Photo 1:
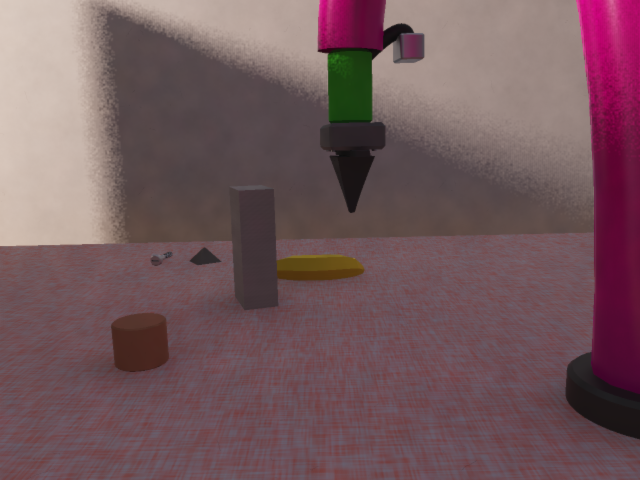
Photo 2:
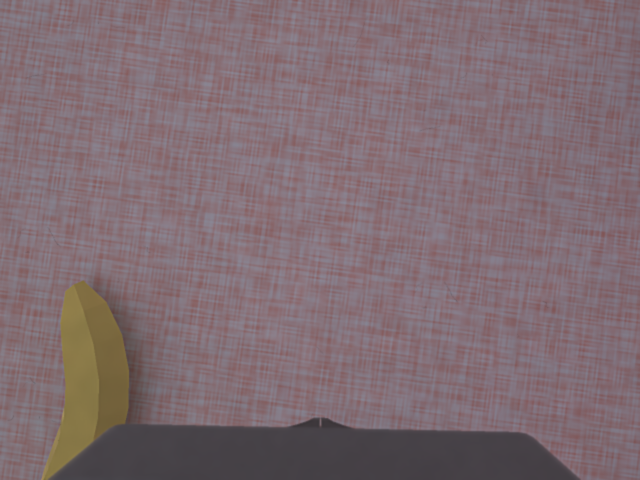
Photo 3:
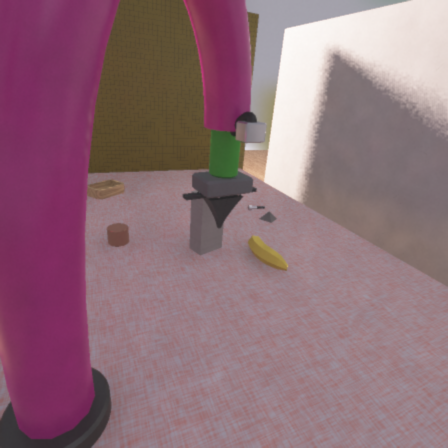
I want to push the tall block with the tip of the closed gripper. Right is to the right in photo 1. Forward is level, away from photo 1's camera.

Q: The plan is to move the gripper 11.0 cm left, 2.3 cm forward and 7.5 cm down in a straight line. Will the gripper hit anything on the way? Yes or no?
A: Yes
